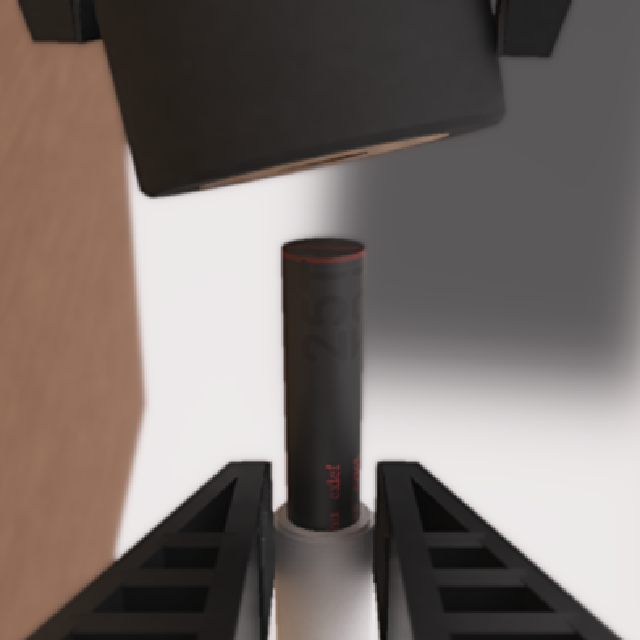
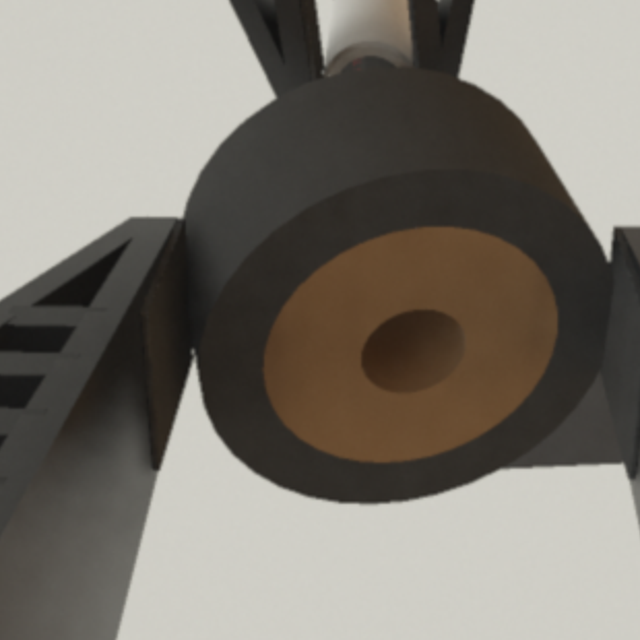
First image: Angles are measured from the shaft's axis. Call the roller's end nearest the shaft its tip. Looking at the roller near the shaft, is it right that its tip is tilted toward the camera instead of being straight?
Yes
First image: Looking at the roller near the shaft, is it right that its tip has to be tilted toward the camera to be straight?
No
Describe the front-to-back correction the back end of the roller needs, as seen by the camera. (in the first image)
Leaning toward the camera
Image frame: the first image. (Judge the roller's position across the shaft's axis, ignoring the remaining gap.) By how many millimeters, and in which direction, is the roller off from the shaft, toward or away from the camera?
2 mm away from the camera
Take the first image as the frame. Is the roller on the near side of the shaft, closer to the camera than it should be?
No
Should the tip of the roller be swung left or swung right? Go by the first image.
It should be swung left.
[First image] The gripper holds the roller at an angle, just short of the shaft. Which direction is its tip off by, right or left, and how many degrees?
Right, 11.3 degrees
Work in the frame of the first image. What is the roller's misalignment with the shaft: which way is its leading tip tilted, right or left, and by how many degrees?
Right, 11.3 degrees
